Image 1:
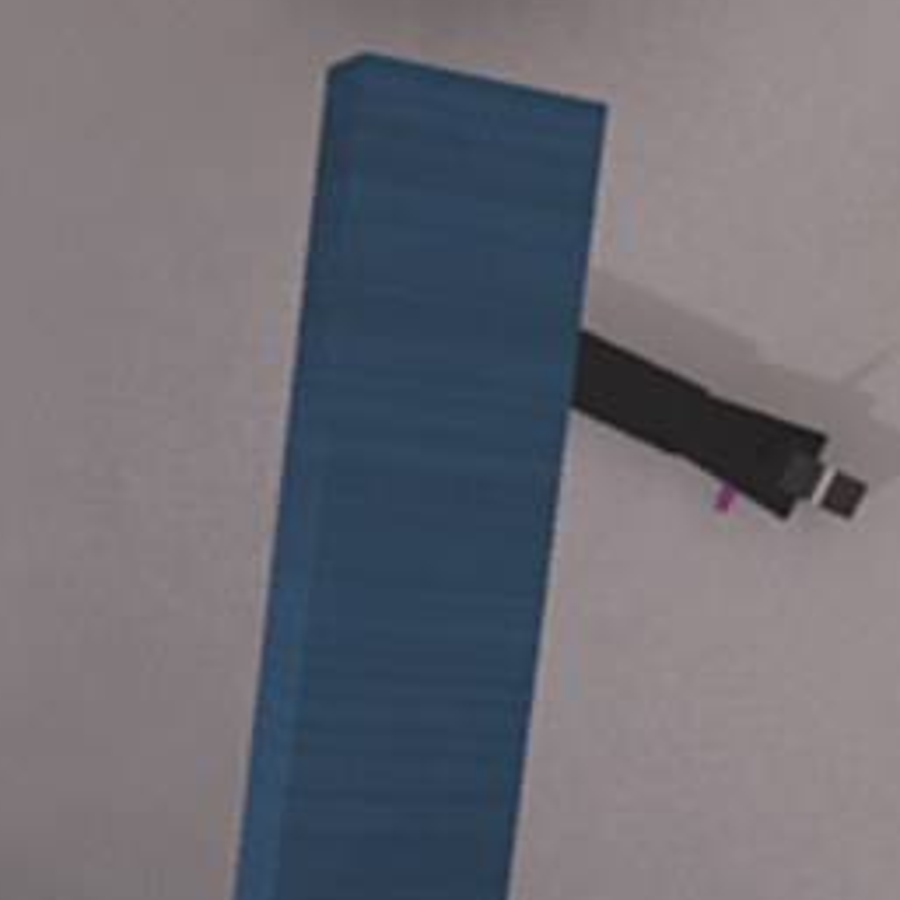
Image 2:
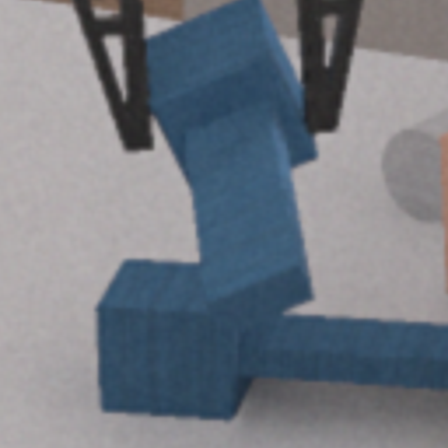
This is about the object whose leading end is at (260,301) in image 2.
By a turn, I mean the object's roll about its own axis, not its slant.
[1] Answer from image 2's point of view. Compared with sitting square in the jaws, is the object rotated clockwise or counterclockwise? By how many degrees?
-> counterclockwise, 22°
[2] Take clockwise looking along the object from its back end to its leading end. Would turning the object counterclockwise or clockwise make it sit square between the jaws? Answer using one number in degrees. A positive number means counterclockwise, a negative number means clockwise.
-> 22
